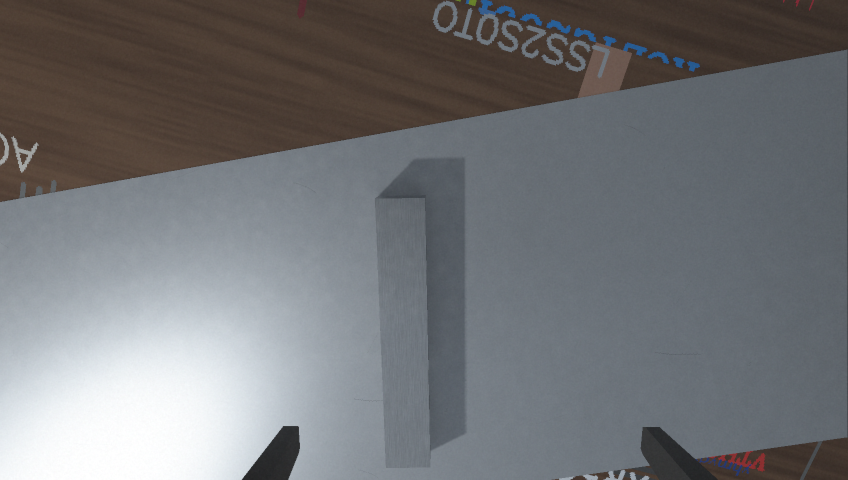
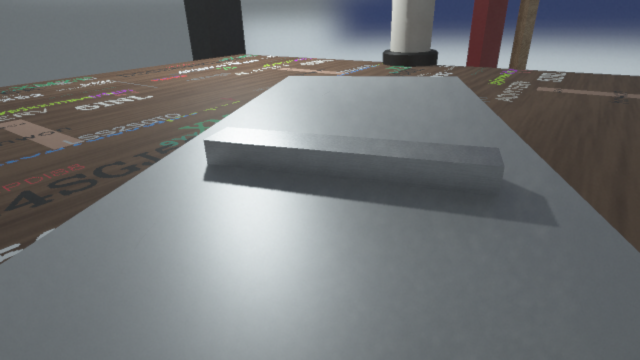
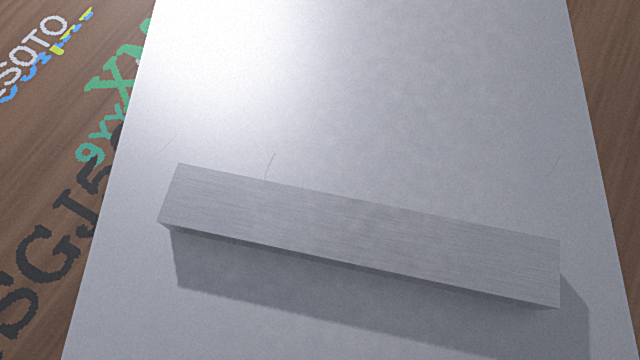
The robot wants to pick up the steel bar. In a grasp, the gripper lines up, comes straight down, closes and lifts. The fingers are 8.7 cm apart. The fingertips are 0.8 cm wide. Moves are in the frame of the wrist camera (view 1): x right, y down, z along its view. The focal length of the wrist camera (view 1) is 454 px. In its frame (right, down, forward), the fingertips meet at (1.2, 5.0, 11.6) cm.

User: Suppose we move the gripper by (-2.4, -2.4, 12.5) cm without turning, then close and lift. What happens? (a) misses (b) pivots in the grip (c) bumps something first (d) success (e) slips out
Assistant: a
